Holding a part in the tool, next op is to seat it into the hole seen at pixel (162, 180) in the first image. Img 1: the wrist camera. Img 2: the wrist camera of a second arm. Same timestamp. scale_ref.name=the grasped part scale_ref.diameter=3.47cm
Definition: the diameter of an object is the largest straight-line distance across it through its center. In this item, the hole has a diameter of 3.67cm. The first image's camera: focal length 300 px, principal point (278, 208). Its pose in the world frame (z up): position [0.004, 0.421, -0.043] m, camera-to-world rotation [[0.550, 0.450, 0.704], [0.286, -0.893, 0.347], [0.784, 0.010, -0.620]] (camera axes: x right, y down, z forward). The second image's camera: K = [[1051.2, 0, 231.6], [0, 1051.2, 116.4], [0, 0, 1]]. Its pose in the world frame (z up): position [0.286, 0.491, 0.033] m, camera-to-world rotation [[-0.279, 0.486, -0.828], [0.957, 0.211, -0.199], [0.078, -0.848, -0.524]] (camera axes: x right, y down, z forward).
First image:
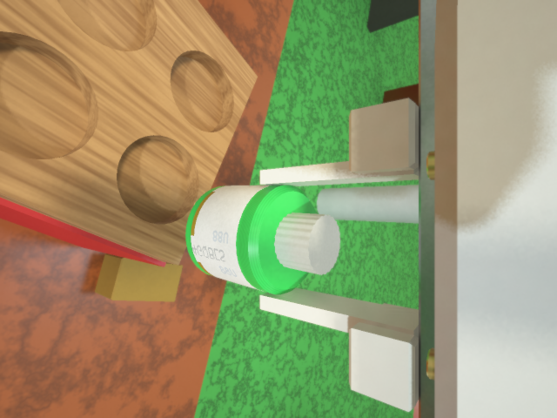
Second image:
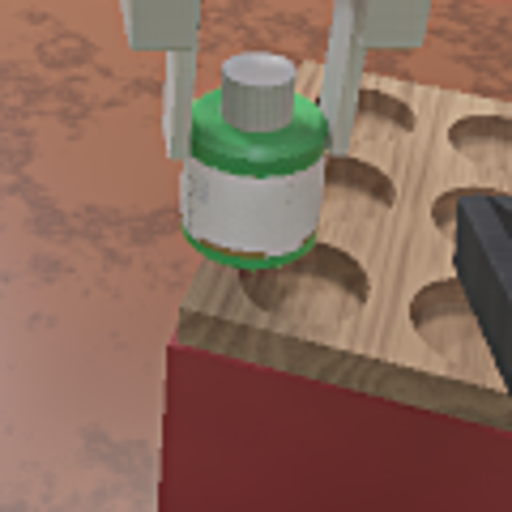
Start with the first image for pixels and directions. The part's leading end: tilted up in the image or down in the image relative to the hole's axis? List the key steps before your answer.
Leading end at (222, 230)
30 mm back along its center line: (281, 238)
If it were straight, that would be at (283, 235)
The difference has a component of 2.6 px down in the image
At about 3.07 px/mm, that's 2.6 / 3.07 = 0.8 mm
Its tail end leans asin(0.8 / 30) = 2° that way, so its leading end points up in the image
Answer: up
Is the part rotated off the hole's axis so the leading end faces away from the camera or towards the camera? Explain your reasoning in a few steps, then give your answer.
If it were straight, the part would be seen about 41° from end-on
It's seen about 39° from end-on
Its tail end leans 41 - 39 = 2° towards the camera, so its leading end points away from the camera
Answer: away
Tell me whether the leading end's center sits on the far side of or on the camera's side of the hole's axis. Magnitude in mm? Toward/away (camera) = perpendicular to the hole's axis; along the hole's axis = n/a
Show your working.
The first image: leading end at (222, 230), hole at (162, 180)
The second image: leading end at (249, 232), hole at (304, 279)
Let g be the gap along the axis, d the offset away from the first image's camera, and s the offset downward in the first image
s ≈ 20.2 mm
In the first image it looks 19.0 mm out along the axis: 0.51 g + 0.85 d - 0.13 s = 19.0
In the second image it looks 9.4 mm out along the axis: 0.77 g - 0.6 d - 0.22 s = 9.4
Solving: g = 25.8 mm, d = 10.0 mm
Answer: 10.0 mm to the far side
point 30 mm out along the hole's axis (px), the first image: (208, 175)
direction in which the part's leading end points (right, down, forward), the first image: [-0.76, -0.04, 0.65]
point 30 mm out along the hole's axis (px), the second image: (317, 192)
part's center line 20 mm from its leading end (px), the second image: (253, 166)
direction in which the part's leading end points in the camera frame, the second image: [-0.04, 0.87, 0.50]
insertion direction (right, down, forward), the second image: [-0.08, 0.85, 0.52]
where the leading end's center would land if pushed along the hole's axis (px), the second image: (241, 308)
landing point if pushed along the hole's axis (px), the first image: (183, 227)
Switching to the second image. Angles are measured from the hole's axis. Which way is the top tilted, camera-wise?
Away from the camera.
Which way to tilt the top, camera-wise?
Toward the camera.
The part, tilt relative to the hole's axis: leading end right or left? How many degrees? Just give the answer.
2° right
